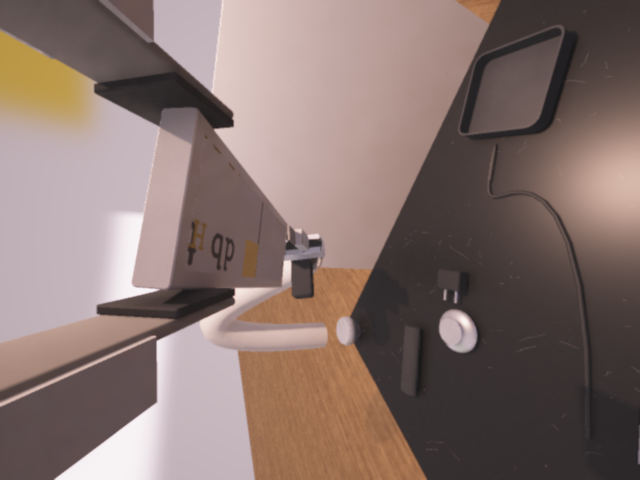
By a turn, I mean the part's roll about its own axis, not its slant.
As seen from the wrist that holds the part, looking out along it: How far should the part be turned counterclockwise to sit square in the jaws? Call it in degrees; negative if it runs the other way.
+4
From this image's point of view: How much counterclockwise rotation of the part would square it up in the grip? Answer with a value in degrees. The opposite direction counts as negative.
+4
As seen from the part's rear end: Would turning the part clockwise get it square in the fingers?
No
